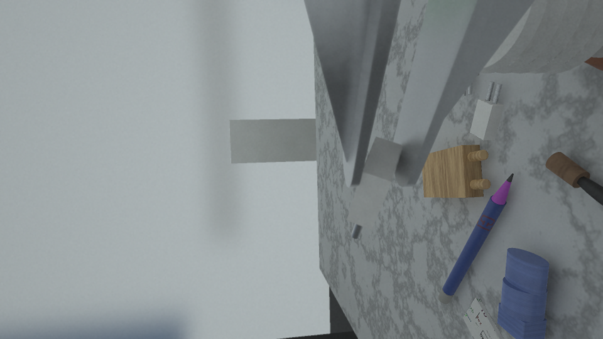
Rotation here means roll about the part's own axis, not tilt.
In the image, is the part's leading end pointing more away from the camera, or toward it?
Away
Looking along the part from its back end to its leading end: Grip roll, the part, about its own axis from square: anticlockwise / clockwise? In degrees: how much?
24 degrees clockwise
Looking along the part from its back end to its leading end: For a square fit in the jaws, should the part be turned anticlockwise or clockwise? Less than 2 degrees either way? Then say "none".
Anticlockwise
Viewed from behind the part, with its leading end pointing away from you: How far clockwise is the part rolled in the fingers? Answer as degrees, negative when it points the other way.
24
